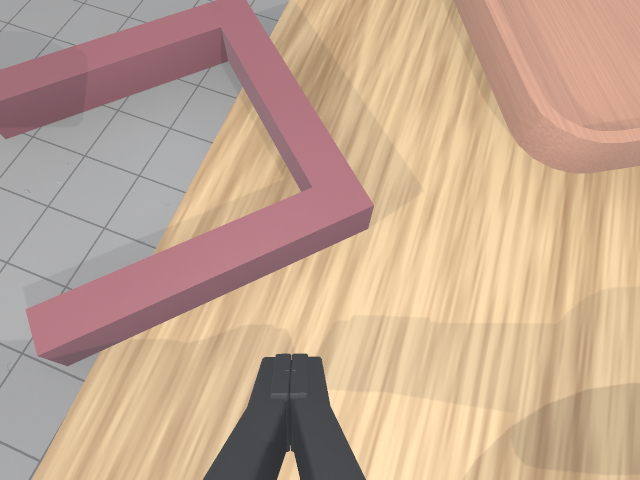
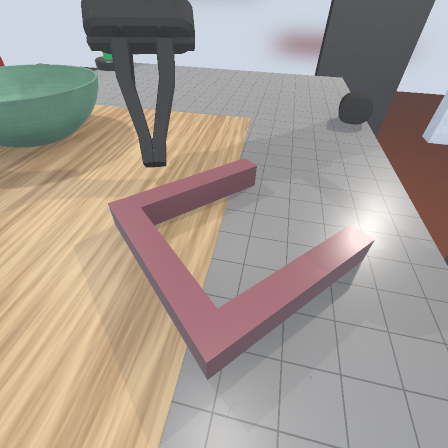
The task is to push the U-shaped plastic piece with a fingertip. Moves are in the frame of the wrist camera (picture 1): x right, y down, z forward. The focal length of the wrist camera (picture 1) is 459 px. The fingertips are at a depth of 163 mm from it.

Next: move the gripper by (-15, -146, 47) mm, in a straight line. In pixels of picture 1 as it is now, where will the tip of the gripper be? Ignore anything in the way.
(264, 28)

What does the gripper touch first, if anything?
The U-shaped plastic piece

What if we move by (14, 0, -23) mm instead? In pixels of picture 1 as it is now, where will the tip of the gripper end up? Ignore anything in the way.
(334, 402)

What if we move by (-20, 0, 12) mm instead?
(240, 369)

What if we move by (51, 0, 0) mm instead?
(435, 379)
